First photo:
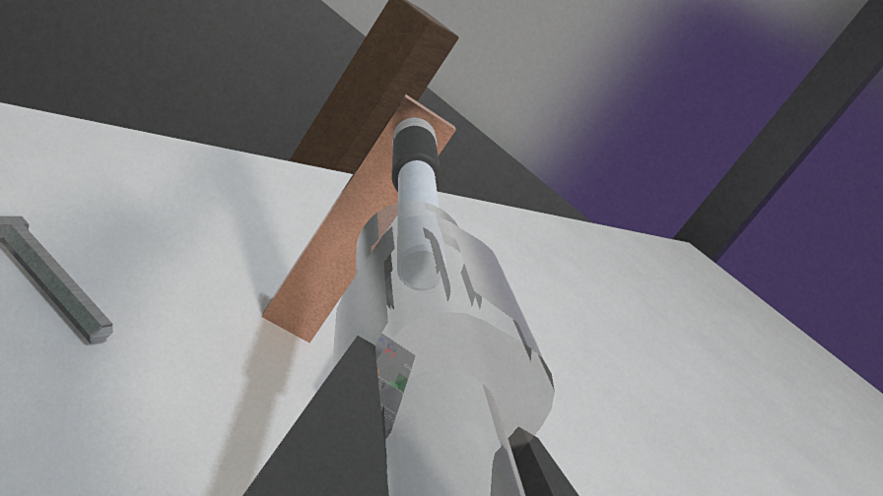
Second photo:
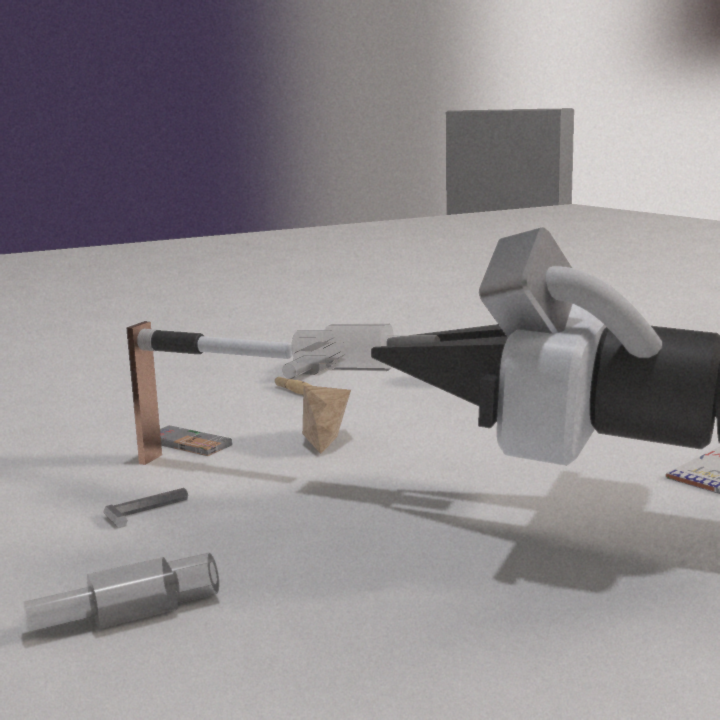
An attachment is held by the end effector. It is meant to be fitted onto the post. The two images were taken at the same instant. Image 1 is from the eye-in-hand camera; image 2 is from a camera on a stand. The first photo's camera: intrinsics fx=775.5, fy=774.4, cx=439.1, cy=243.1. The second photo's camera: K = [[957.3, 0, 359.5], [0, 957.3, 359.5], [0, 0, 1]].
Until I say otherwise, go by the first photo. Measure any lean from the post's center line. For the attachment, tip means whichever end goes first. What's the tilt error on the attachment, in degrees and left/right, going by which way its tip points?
3° left
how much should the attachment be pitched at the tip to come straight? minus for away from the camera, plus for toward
+2°
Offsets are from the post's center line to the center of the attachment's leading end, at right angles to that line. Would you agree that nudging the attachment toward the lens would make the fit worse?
Yes
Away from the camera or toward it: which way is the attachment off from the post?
toward
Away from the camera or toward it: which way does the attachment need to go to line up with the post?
away
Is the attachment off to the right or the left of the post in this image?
The left
